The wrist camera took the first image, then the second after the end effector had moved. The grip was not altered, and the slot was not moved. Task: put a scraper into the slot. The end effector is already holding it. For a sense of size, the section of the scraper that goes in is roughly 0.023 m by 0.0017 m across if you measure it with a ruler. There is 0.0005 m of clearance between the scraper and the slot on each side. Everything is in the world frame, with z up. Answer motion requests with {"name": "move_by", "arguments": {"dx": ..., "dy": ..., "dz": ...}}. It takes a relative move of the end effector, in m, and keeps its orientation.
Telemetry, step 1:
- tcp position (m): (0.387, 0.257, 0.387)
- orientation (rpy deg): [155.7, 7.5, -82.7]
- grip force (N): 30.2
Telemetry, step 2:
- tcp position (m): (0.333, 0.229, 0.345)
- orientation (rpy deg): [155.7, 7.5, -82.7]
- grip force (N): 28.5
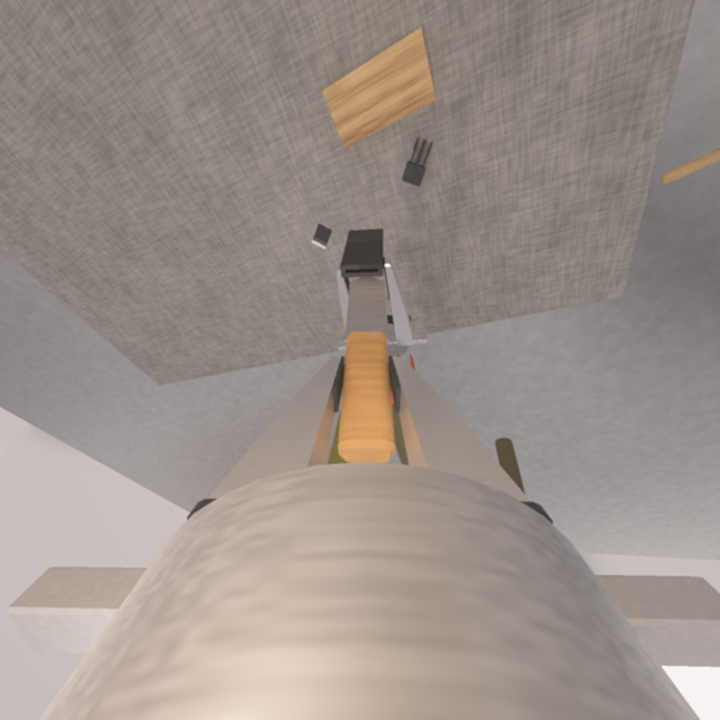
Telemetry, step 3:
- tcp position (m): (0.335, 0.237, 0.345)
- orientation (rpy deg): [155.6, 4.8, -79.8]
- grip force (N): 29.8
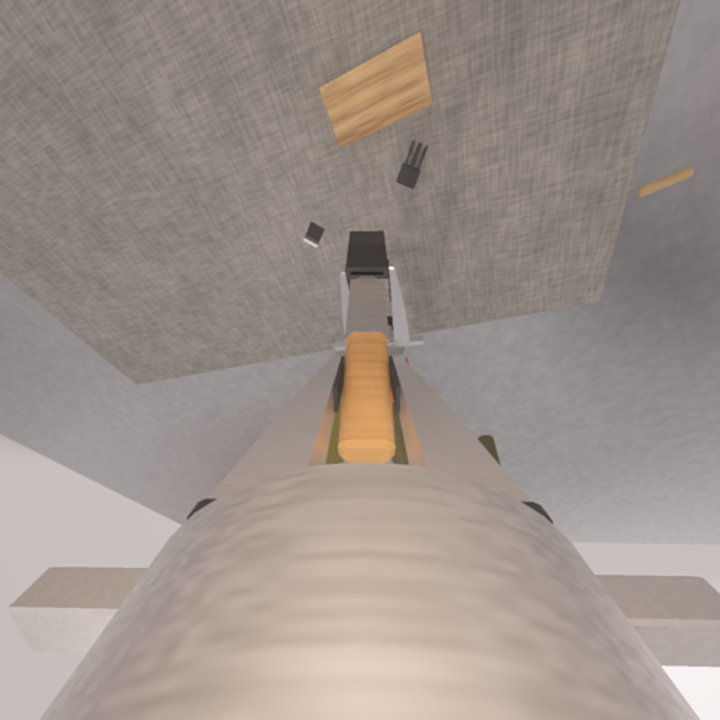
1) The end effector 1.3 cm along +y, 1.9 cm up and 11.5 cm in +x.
{"name": "move_by", "arguments": {"dx": 0.115, "dy": 0.013, "dz": 0.019}}
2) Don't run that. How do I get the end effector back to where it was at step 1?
{"name": "move_by", "arguments": {"dx": 0.052, "dy": 0.020, "dz": 0.042}}
